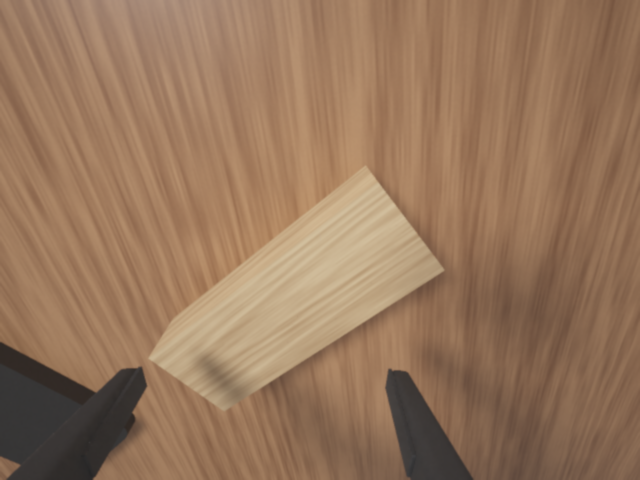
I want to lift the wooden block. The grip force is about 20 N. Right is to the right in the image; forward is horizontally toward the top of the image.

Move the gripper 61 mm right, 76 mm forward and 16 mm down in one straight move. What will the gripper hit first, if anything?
Nothing

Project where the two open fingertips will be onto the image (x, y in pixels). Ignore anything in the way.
[324, 136] and [603, 144]

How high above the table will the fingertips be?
34 mm

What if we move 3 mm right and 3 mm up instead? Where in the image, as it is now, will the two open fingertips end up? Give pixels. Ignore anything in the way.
[150, 384] and [397, 386]

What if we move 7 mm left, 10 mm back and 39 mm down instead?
[176, 323] and [352, 325]

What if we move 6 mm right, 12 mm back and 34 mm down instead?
[201, 333] and [380, 335]

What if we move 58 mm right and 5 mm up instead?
[317, 385] and [563, 387]

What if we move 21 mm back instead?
[159, 417] and [382, 418]

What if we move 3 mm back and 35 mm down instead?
[185, 316] and [369, 319]
